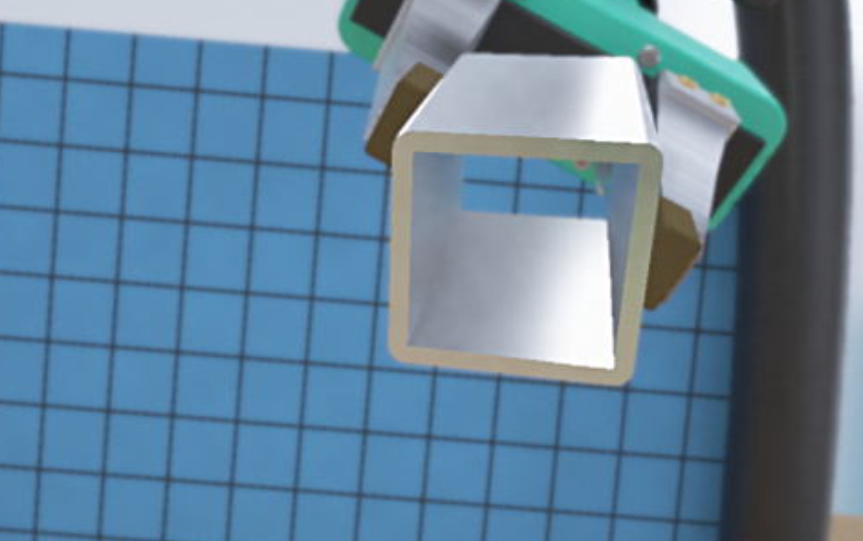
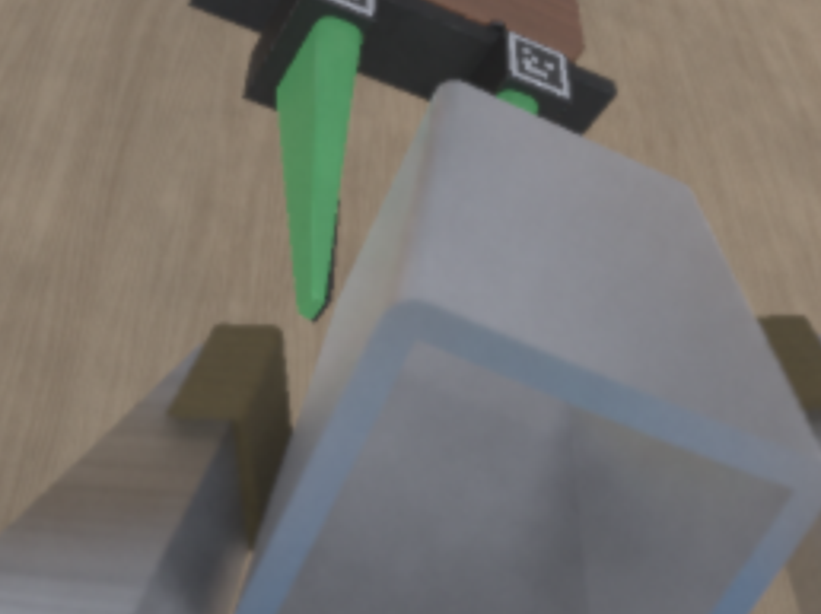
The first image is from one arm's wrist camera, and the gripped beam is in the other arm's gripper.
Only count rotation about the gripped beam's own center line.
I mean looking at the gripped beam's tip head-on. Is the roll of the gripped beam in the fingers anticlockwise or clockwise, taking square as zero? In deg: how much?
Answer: 26° anticlockwise
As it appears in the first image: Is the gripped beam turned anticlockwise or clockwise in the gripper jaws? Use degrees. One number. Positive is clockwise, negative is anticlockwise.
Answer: -26
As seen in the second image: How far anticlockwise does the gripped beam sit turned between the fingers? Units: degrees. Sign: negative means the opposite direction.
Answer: -26
